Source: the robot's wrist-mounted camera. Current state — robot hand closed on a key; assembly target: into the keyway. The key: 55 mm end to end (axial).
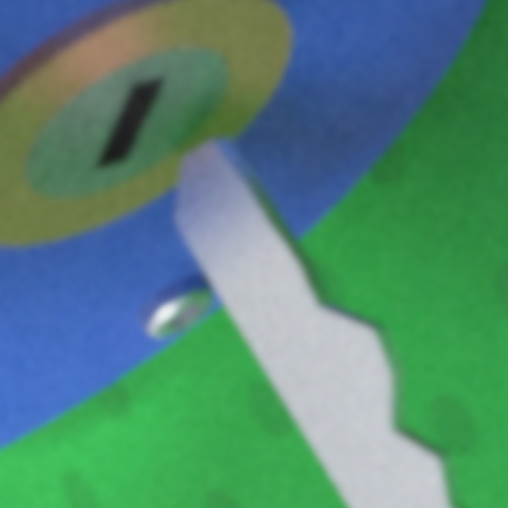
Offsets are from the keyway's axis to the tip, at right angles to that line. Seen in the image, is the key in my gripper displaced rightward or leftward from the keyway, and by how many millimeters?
Rightward, 2.6 mm

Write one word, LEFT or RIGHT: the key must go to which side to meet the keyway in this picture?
LEFT

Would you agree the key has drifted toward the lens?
No

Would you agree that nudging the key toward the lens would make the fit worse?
No

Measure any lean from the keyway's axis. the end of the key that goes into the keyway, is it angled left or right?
right

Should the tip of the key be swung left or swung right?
It should be swung left.

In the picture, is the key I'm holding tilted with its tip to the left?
No

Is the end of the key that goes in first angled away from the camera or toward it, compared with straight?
toward

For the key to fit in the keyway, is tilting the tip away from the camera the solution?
Yes

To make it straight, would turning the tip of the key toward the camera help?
No
